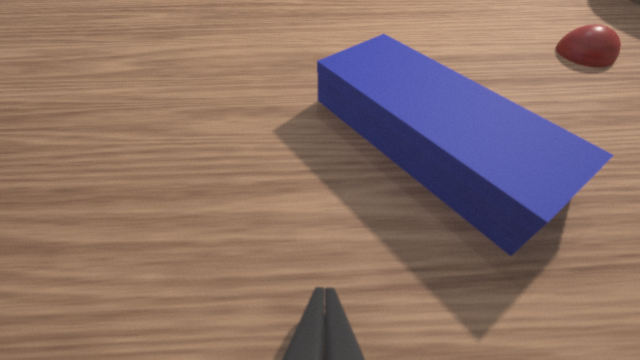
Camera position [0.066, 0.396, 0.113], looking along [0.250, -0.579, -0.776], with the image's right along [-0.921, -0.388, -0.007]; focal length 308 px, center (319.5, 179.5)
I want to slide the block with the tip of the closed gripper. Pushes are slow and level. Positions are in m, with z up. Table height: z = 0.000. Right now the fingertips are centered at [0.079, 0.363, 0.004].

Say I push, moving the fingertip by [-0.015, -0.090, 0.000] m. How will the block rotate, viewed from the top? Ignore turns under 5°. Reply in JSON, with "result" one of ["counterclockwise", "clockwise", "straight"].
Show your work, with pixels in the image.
The push goes from [324, 298] to [420, 141].
In the image, it goes mostly up.
The center of mass is at [434, 122]. Projected to the push's height, it's at [429, 135].
The push's line passes through the center of mass.
Pushing up, through the center of mass, slides it with almost no turn.
Answer: {"result": "straight"}
